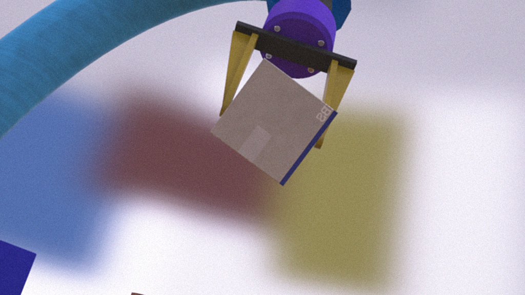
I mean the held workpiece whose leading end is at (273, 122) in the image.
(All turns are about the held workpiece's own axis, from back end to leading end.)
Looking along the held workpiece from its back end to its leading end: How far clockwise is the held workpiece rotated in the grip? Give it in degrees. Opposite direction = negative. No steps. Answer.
-18.3
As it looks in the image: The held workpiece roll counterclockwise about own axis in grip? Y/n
no
